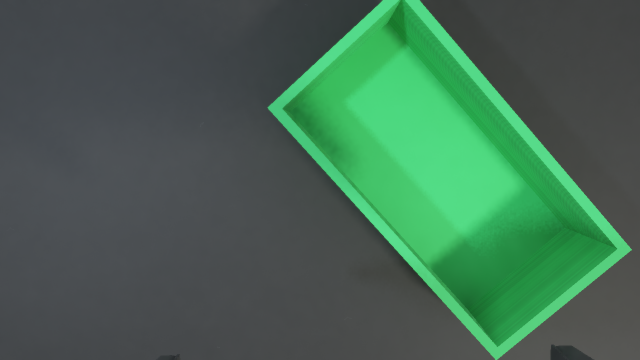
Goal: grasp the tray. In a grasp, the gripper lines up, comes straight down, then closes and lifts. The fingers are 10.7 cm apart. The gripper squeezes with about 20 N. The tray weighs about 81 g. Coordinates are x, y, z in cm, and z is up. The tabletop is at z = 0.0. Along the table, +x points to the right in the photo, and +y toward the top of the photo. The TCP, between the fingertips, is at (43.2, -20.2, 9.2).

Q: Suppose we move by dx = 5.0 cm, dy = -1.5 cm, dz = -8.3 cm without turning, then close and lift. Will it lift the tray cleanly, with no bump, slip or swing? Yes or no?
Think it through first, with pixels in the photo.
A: Open fingertips: (341, 303) and (567, 297)
Their height above the table: 1.0 cm
Way in: clear.
The fingers overlap it by 3.2 cm from their tips.
They meet a corner or a slope.
That's too steep for friction to hold.
Answer: No
